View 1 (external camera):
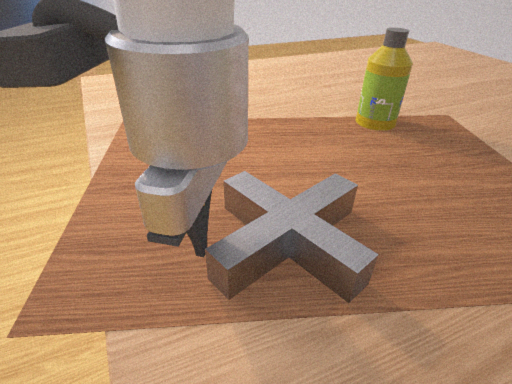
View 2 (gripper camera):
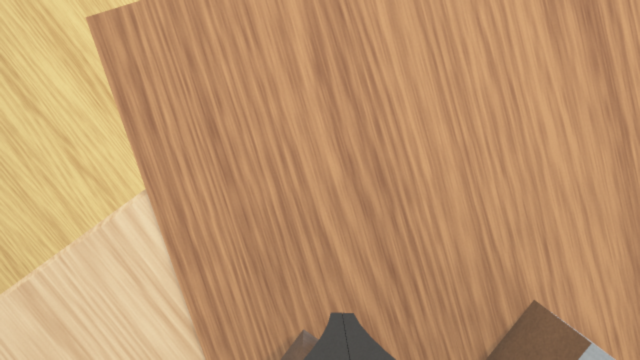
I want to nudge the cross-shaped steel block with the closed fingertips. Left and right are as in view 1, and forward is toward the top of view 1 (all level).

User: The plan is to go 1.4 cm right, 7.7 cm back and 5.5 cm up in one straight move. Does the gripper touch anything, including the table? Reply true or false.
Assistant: true
